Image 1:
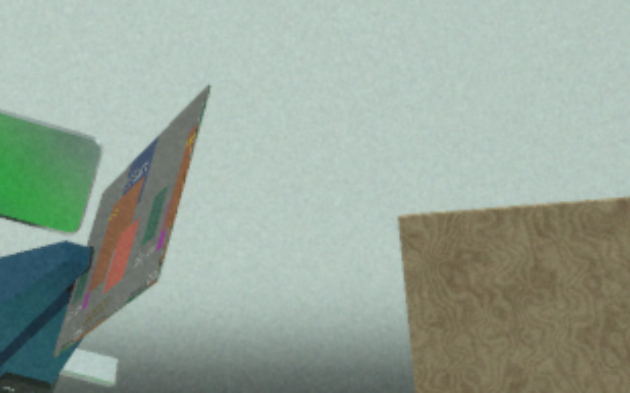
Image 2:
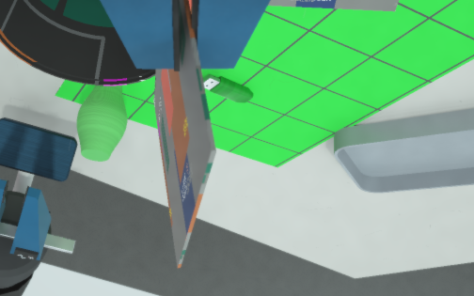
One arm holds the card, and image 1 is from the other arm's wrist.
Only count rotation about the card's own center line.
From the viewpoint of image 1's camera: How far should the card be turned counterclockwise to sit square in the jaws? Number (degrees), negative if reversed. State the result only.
8
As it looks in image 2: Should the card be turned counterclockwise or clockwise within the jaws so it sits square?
Clockwise
